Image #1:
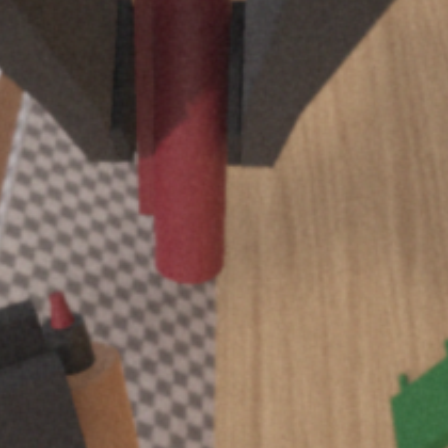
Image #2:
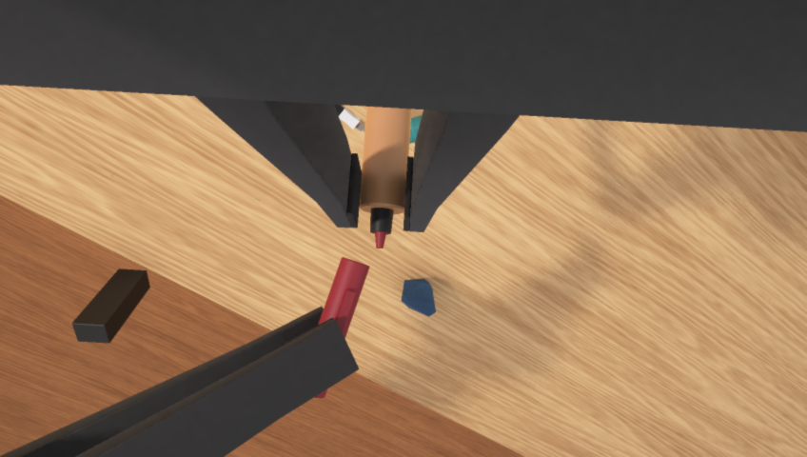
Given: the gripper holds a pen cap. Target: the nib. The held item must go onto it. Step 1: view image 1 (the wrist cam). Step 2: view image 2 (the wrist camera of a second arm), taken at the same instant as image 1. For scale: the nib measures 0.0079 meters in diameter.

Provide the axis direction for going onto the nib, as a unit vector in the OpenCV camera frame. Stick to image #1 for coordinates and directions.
[0.17, 0.93, 0.31]
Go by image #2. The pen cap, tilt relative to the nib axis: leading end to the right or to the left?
right
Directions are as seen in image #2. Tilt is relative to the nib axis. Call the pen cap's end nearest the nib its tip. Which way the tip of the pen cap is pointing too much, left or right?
It points too much to the right.
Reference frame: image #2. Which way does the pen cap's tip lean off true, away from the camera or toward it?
Toward
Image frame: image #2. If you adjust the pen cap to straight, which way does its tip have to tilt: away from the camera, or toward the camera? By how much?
Away from the camera, 7 degrees
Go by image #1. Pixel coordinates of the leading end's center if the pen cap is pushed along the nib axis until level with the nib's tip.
[192, 279]
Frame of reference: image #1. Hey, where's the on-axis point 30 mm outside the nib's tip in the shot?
[15, 122]
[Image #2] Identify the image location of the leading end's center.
[356, 261]
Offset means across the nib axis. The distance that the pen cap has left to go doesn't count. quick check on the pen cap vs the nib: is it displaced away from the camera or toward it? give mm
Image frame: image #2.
away from the camera, 21 mm
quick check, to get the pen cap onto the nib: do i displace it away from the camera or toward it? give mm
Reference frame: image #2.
toward the camera, 21 mm
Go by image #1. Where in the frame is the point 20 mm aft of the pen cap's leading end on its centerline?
[190, 157]
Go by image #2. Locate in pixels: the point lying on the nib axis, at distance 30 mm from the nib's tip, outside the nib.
[373, 340]
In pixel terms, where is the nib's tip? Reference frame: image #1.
[56, 294]
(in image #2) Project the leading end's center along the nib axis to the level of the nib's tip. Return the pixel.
[356, 254]
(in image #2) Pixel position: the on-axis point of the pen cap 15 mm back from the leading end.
[342, 299]
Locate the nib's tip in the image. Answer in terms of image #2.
[379, 248]
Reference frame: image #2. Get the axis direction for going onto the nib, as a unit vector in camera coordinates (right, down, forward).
[0.06, -0.98, 0.18]
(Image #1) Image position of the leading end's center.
[189, 263]
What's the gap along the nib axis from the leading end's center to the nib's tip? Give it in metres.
0.003 m
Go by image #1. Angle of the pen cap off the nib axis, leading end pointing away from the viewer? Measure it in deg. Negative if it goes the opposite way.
14
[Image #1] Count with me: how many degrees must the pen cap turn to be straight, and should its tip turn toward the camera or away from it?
14 degrees, toward the camera.
